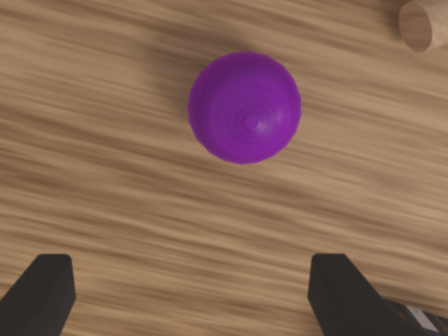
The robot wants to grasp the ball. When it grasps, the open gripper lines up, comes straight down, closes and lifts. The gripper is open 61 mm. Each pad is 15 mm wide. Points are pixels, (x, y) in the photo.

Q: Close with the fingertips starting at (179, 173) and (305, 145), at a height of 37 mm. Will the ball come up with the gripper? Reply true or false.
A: false
